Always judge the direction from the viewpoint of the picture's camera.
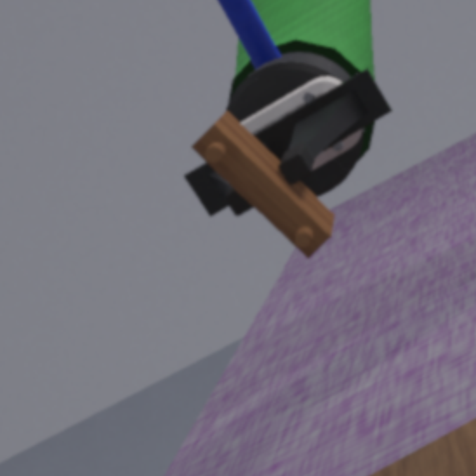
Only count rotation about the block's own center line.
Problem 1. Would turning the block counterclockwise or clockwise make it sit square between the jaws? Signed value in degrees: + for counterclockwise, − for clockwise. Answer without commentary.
-14
